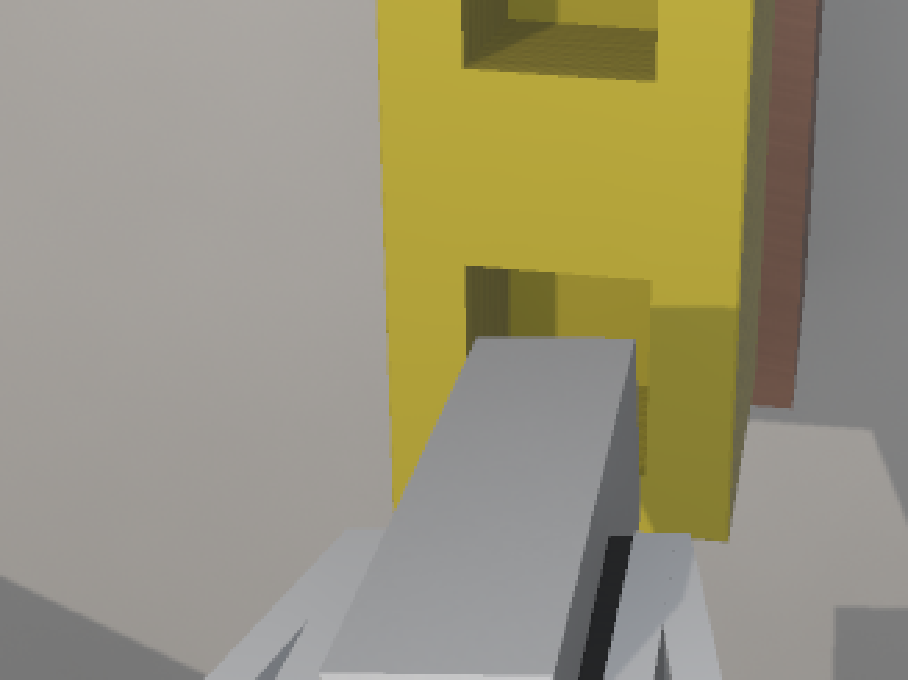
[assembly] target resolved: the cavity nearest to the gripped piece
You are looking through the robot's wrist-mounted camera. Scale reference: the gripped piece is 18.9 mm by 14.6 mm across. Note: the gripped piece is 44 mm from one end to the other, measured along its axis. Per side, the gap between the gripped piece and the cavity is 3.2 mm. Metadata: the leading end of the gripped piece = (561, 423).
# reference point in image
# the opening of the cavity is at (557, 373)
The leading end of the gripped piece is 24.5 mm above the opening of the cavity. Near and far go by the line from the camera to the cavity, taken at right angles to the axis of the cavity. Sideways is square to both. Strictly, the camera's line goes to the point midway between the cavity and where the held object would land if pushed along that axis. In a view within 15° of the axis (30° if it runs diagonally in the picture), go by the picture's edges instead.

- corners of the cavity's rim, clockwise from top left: (465, 265), (651, 280), (645, 476), (468, 461)
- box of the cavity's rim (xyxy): [465, 265, 651, 476]
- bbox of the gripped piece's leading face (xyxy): [486, 339, 634, 505]
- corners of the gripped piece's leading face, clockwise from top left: (486, 339), (629, 341), (634, 505), (496, 503)
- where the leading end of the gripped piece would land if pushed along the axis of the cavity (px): (610, 300)
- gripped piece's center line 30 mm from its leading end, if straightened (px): (470, 653)

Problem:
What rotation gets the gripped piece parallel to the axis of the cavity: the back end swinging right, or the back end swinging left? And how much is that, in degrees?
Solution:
left, 2.5 degrees

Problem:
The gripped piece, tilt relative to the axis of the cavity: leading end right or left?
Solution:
left

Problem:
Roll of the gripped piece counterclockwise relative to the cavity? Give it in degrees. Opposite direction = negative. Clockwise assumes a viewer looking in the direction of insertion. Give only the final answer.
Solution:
2.8

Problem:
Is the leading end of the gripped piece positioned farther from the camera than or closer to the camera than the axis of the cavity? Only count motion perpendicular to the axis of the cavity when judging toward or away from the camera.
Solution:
closer

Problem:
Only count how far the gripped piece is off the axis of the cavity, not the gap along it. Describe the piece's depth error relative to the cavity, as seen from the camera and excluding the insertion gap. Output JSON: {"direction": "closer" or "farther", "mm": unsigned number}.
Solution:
{"direction": "closer", "mm": 11.1}

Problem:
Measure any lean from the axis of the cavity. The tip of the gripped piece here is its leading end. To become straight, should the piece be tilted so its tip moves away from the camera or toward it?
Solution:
It should be tilted so its tip moves toward the camera.
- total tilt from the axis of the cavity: 3.0 degrees
